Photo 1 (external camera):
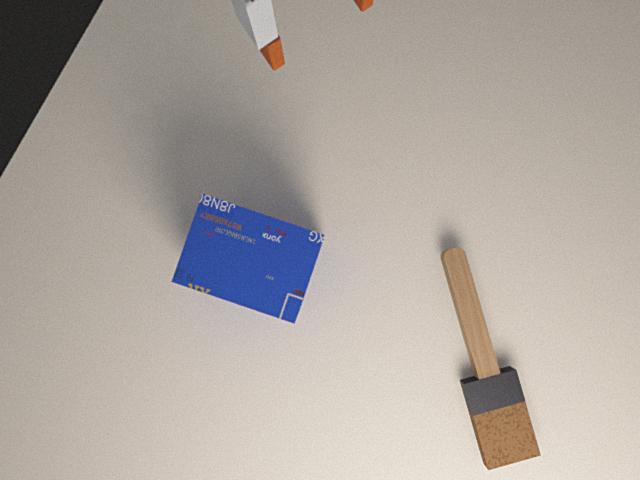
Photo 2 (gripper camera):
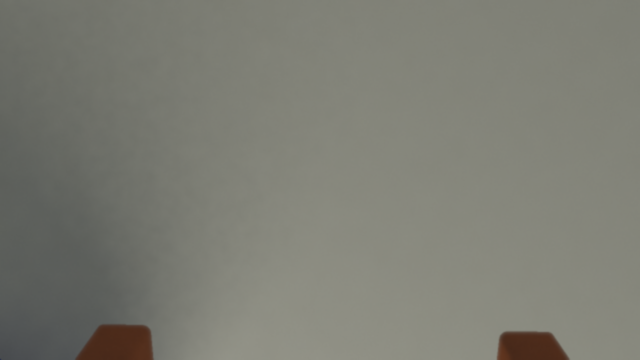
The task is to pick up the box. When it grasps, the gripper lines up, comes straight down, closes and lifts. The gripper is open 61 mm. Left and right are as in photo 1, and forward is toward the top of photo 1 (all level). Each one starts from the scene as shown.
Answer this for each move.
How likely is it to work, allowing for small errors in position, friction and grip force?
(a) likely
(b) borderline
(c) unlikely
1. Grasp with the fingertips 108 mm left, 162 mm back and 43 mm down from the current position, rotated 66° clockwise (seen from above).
c
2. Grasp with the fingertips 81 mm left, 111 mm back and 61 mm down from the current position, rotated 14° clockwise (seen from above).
c
